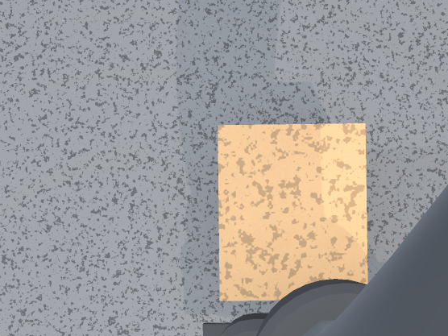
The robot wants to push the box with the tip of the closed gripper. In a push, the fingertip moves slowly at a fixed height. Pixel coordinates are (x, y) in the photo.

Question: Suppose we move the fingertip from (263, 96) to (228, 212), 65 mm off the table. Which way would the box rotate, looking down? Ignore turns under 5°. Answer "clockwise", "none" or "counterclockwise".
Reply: counterclockwise
